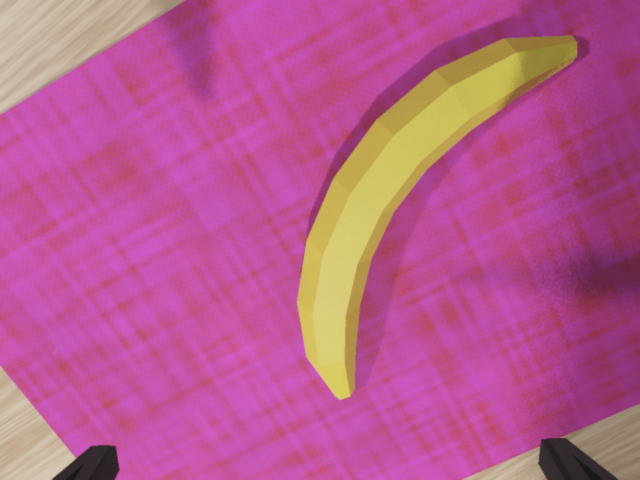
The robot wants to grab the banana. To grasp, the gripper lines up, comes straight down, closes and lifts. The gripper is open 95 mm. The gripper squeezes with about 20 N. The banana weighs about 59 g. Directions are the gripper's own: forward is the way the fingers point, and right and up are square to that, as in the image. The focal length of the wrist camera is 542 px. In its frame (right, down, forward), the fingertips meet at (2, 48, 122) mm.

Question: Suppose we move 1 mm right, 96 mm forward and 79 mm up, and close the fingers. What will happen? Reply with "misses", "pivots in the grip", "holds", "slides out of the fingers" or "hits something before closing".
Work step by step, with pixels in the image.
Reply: Open fingertips: (189, 83) and (460, 77)
Their height above the table: 14 mm
Way in: a finger hits the banana at (466, 87).
Answer: hits something before closing

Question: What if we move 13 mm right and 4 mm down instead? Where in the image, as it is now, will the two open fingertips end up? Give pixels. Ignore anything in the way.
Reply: (175, 470) and (592, 464)

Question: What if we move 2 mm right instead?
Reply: (128, 457) and (549, 450)
